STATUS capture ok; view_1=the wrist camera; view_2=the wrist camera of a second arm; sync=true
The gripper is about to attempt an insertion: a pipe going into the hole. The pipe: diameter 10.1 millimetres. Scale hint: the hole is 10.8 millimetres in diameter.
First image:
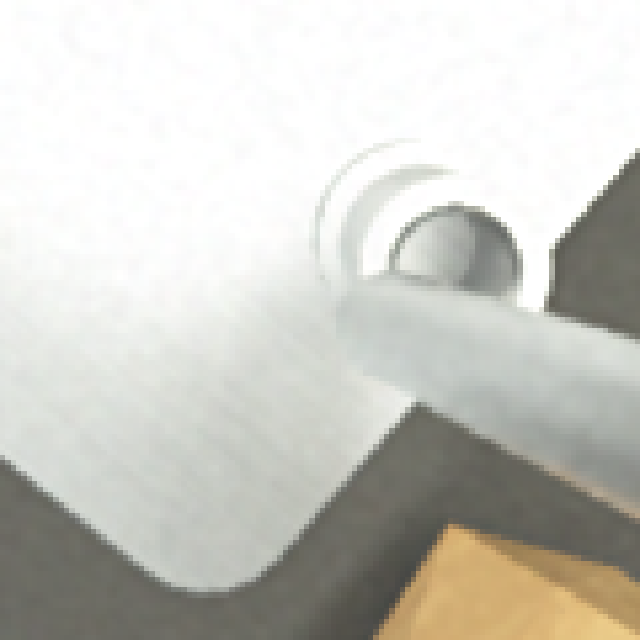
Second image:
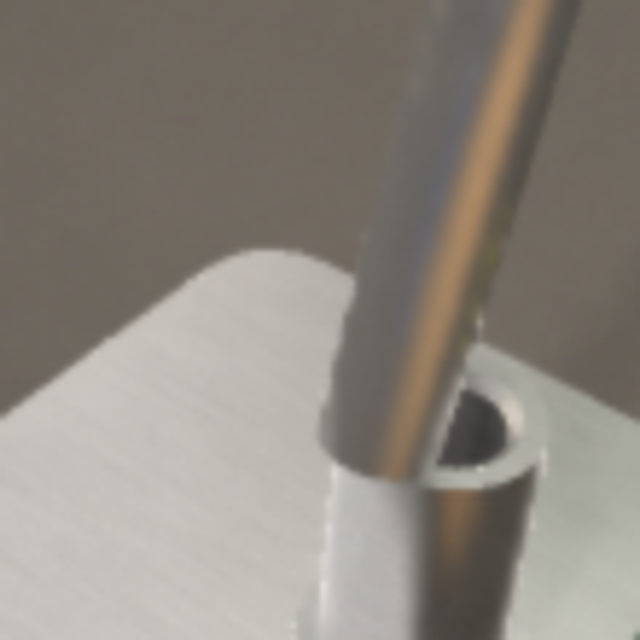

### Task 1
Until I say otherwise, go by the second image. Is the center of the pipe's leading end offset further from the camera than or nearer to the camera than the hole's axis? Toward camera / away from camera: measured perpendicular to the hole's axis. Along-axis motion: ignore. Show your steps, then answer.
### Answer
Leading end at [378, 438], hole at [445, 415]
Gap along the axis ≈ 1.7 mm
Pushed straight in, it lands at [376, 454]
Its miss has a component of 48.5 px nearer to the camera
Scale that way ≈ 8.23 px/mm
Offset = 48.5 / 8.23 = 5.9 mm
=> Nearer
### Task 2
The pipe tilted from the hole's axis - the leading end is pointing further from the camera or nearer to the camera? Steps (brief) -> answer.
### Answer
If it were straight, the pipe would be seen about 48° from end-on
It's seen about 51° from end-on
Its tail end leans 51 - 48 = 3° further from the camera, so its leading end points nearer to the camera
=> Nearer
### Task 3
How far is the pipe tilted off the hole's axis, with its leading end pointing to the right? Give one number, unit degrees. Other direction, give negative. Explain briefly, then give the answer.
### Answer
Leading end at [378, 438]
30 mm back along its center line: [470, 117]
If it were straight, that would be at [418, 120]
The difference has a component of 51.6 px to the right
At about 14.3 px/mm, that's 51.6 / 14.3 = 3.6 mm
Its tail end leans asin(3.6 / 30) = 7° that way, so its leading end points to the left
=> -7
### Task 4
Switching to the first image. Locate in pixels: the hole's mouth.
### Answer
[455, 271]
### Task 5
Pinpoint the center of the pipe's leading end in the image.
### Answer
[390, 324]
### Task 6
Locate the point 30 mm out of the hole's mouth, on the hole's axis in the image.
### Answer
[505, 311]
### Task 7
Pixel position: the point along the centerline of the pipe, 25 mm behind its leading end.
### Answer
[461, 353]
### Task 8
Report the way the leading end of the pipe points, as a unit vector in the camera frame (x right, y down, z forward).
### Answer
[-0.28, -0.09, 0.96]
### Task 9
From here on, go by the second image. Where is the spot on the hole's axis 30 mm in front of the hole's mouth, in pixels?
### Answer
[493, 107]
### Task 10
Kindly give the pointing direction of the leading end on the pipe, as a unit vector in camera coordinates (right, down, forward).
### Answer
[-0.22, 0.78, 0.58]
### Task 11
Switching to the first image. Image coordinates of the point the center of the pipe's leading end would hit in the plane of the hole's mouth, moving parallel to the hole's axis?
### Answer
[388, 322]
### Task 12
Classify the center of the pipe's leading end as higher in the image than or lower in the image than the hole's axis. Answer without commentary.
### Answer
Lower
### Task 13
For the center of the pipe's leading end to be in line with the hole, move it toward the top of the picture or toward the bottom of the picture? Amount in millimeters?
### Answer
4.6 mm up
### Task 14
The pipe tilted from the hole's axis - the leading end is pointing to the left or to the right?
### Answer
Left
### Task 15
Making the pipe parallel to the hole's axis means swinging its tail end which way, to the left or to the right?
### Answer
Left
